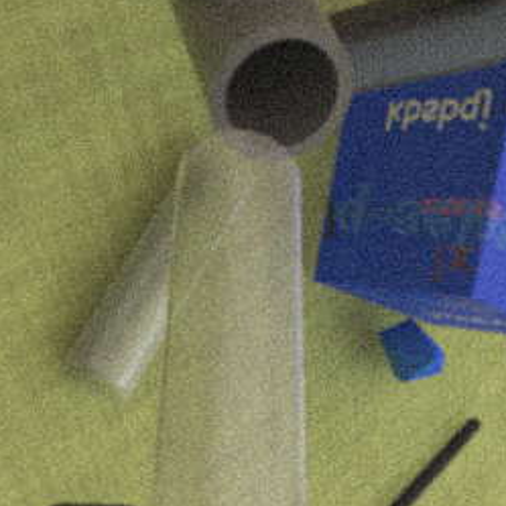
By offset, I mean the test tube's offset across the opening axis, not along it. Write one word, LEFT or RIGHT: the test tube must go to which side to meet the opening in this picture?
RIGHT
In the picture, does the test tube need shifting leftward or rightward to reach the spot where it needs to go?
It needs shifting rightward.
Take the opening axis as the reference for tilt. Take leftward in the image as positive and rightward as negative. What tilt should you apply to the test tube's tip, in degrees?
15°
